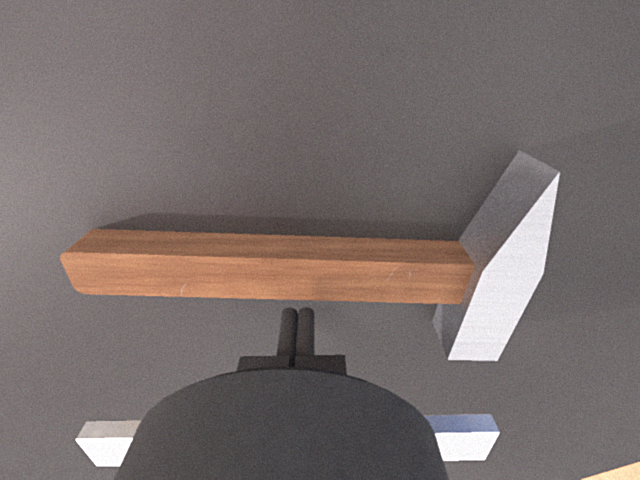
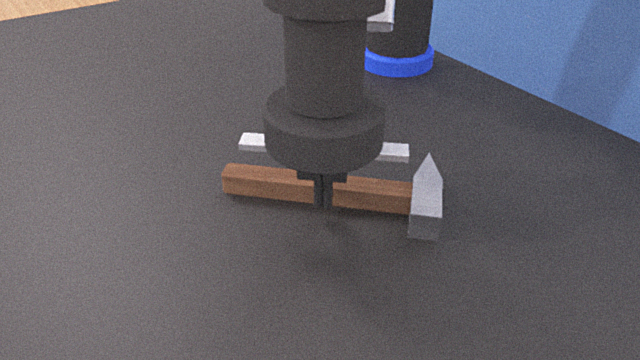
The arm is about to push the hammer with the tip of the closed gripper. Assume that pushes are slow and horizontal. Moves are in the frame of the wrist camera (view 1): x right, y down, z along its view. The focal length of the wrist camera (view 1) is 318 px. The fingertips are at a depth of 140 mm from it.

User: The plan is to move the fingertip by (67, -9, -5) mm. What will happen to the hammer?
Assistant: It slides along with almost no turn.
